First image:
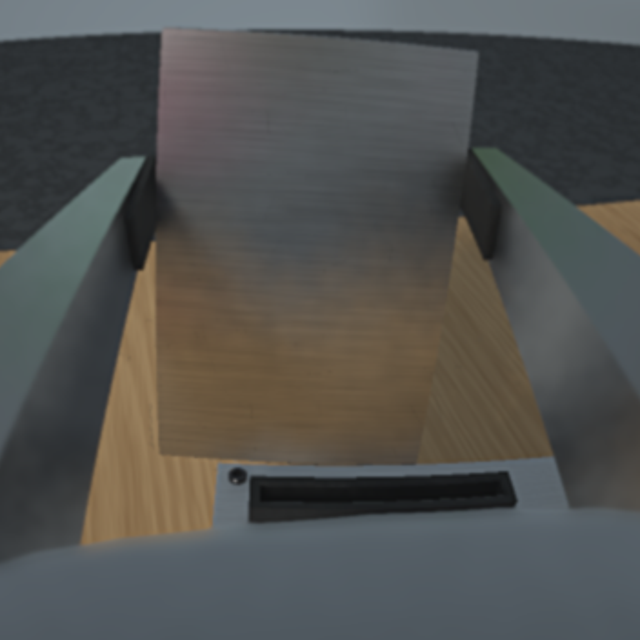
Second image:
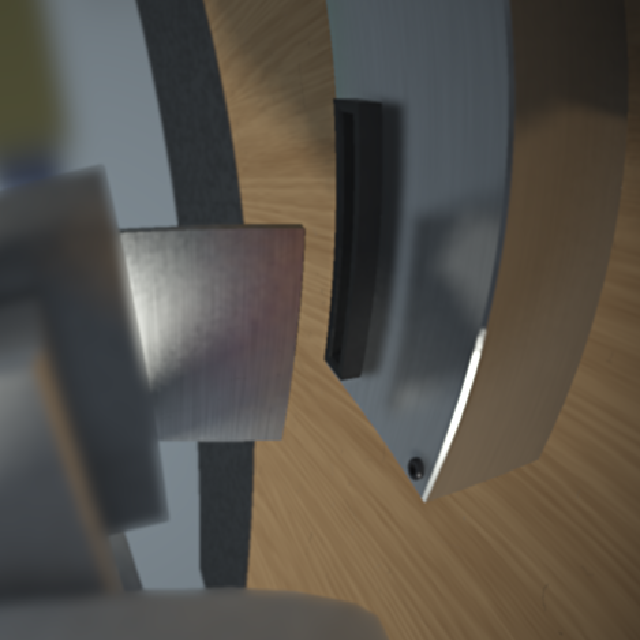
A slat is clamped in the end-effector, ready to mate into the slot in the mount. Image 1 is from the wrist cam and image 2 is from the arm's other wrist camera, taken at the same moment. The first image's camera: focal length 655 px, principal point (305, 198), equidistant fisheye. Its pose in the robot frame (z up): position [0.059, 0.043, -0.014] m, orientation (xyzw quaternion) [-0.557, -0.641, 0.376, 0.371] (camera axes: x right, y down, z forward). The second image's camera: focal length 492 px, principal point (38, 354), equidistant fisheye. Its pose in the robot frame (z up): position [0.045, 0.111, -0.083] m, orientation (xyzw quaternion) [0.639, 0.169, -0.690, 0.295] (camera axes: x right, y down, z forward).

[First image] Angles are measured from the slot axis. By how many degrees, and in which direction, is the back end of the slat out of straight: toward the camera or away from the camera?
12°, away from the camera
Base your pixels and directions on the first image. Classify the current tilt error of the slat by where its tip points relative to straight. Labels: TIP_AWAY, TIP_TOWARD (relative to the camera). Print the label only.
TIP_TOWARD
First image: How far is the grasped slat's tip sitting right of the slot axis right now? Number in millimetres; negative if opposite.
-23.8
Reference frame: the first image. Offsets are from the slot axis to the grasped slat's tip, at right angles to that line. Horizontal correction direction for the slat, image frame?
right
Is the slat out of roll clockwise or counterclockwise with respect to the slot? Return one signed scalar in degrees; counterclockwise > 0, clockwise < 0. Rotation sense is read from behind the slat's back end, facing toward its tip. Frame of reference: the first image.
0
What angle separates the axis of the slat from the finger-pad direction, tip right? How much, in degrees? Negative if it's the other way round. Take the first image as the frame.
-6
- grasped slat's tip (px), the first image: (288, 459)
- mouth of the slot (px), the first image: (385, 492)
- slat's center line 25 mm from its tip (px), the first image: (296, 366)
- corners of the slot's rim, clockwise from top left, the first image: (260, 484), (501, 479), (505, 493), (259, 499)
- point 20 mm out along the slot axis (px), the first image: (397, 437)
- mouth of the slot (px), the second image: (344, 247)
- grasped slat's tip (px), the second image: (294, 343)
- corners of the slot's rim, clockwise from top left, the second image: (339, 111), (351, 113), (337, 366), (329, 356)
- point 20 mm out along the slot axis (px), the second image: (267, 256)
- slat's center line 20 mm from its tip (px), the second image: (215, 344)
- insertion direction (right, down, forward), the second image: [0.98, -0.14, -0.13]
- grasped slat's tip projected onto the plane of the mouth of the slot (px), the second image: (334, 337)
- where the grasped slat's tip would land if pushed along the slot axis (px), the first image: (286, 489)
